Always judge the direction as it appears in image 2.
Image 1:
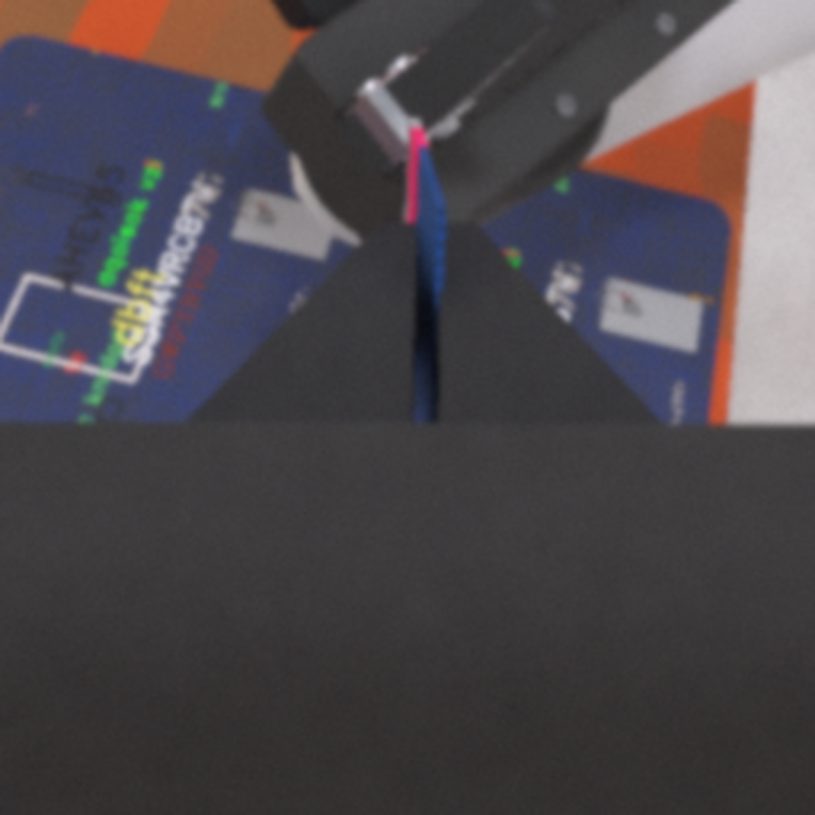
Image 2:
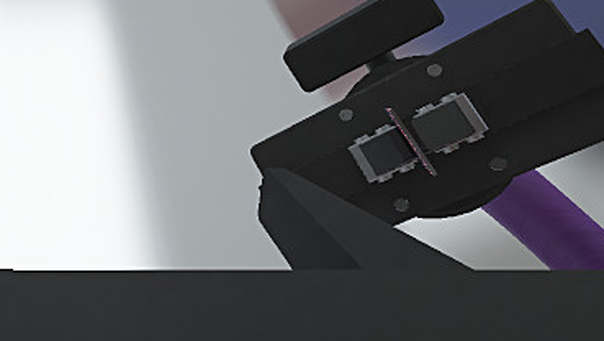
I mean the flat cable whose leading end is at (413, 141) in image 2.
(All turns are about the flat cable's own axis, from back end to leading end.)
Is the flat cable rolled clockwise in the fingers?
no
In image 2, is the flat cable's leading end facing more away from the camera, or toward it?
toward
